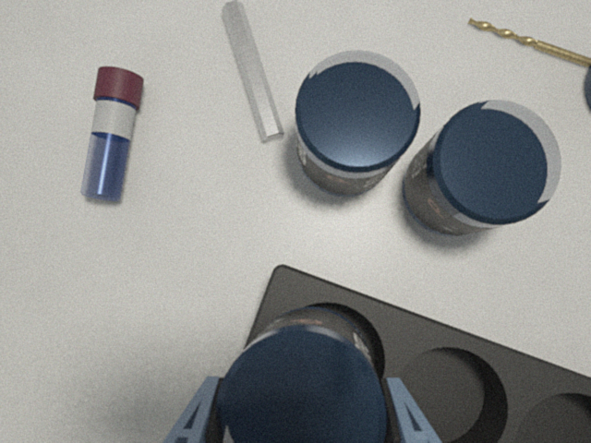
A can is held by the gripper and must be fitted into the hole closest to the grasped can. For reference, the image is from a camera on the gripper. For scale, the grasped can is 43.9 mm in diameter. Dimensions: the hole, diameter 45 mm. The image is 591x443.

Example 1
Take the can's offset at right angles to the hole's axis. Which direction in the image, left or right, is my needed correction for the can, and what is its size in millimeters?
Right, 6.2 mm
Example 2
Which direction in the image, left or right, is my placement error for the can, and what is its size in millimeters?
Left, 6.2 mm
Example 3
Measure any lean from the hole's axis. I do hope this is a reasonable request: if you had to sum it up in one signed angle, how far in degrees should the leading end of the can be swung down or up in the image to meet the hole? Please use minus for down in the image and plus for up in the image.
-2°
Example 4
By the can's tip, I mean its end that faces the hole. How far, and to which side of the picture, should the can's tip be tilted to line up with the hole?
4° to the left
